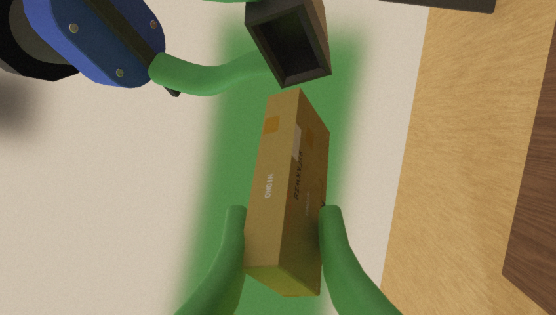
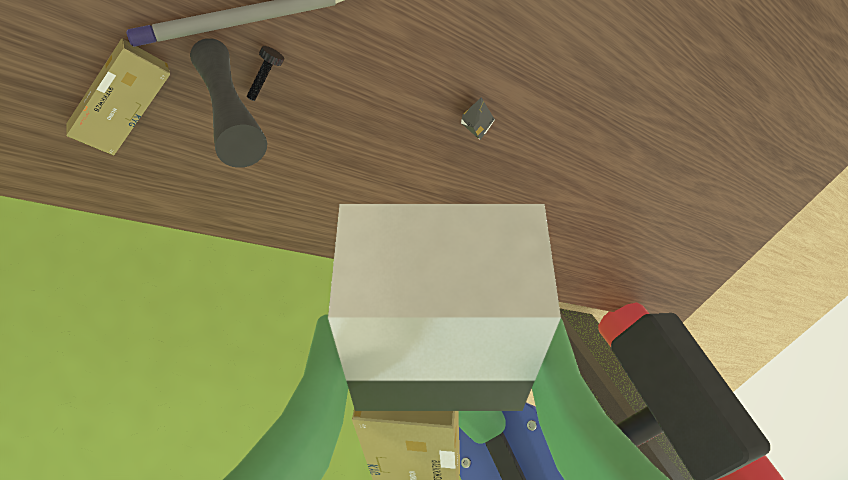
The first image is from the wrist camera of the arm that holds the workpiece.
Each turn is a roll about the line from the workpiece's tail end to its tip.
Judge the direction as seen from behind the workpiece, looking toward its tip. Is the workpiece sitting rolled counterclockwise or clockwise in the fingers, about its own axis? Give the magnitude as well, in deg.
counterclockwise, 29 deg

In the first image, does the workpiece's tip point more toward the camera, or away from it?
away

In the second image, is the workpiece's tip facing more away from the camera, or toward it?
toward

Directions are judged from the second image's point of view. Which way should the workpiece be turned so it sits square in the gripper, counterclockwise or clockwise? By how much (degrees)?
counterclockwise, 29 deg

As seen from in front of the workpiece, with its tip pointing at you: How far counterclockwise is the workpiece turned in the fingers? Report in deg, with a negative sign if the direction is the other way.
-29
